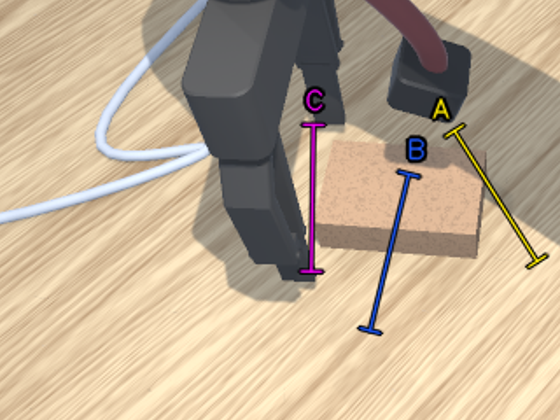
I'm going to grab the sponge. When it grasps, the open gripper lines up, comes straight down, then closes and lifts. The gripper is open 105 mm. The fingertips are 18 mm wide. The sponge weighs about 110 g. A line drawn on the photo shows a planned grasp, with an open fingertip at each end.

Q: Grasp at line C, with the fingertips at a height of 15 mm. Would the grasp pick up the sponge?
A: No.
